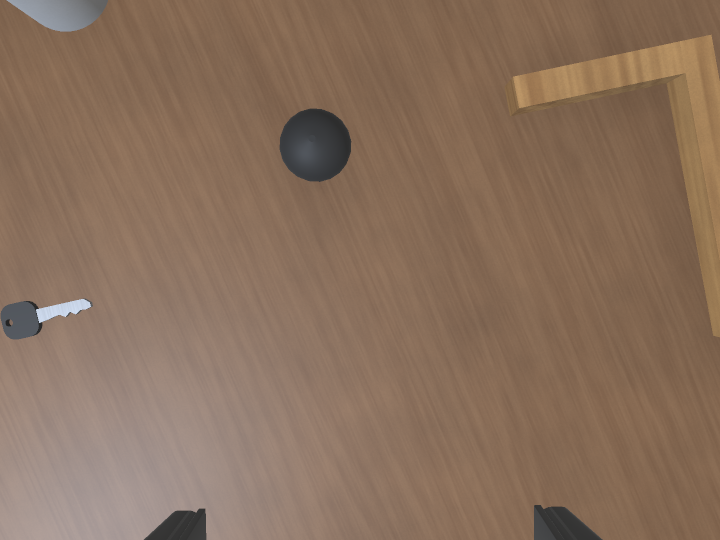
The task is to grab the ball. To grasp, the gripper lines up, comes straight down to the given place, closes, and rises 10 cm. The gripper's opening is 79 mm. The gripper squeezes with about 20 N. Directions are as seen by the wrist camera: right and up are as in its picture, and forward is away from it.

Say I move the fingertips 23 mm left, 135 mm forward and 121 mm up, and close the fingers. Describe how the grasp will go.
It's held firmly, and lifts cleanly.

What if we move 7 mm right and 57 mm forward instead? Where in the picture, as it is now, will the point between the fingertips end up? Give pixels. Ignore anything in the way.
(387, 447)
